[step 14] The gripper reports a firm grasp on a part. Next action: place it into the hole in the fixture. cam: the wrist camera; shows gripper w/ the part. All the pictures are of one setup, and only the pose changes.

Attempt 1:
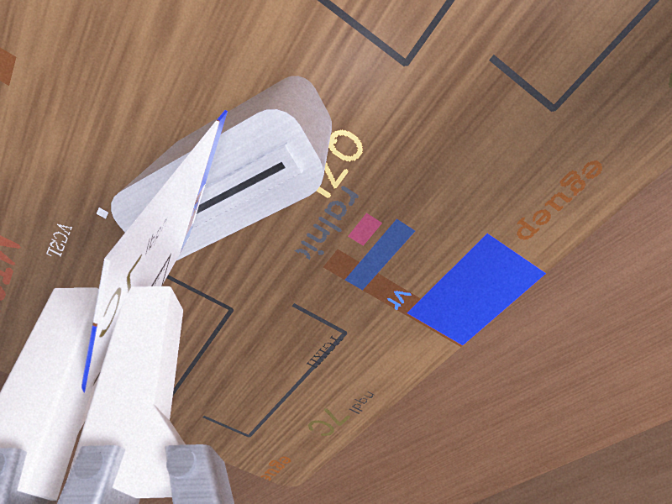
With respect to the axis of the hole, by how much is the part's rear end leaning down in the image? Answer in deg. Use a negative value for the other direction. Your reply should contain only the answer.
2

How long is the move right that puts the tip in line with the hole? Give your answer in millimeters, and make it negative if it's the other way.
4

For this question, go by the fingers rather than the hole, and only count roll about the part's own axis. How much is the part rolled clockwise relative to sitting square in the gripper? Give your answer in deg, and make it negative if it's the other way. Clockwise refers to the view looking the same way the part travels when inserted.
24

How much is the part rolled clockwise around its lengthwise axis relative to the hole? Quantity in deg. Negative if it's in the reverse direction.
-37

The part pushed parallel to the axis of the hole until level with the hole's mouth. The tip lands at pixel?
[206, 177]

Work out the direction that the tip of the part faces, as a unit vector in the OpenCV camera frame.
[0.02, -0.56, 0.83]

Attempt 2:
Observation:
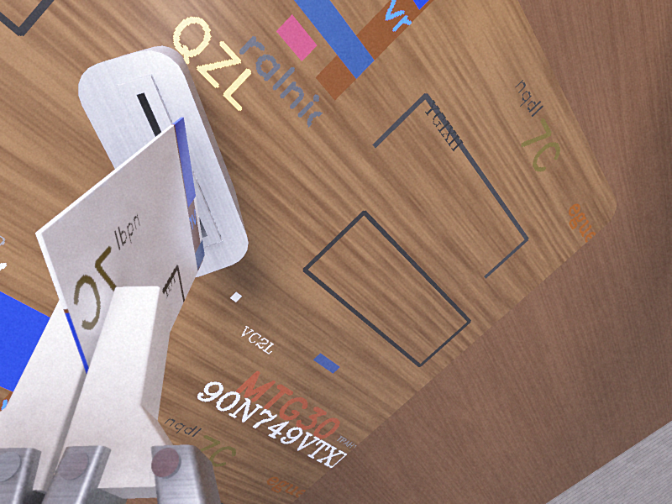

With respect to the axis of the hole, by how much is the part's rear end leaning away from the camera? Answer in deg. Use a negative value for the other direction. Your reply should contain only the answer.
6

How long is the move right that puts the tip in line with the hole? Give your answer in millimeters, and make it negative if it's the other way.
-7

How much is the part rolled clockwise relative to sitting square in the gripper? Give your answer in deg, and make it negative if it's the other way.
1

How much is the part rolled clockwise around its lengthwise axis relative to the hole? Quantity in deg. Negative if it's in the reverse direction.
15

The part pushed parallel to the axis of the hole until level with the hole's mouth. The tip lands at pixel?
[194, 188]

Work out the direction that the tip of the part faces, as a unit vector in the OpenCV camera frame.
[-0.03, -0.49, 0.87]

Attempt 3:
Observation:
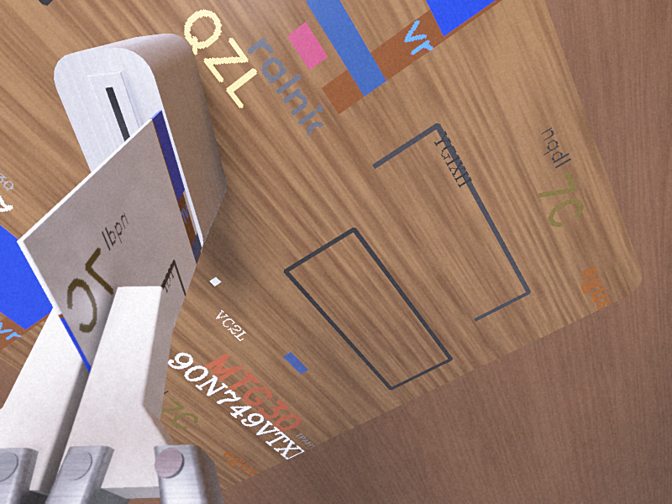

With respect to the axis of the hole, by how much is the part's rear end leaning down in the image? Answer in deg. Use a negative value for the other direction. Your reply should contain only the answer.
1

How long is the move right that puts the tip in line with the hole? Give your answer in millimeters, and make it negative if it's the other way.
-19

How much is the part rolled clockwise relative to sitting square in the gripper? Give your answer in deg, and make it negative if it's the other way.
-5

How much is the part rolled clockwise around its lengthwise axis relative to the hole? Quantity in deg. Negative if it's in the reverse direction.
1

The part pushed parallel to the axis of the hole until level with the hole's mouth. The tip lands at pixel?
[190, 174]

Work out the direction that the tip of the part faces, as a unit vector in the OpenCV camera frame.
[-0.07, -0.52, 0.85]
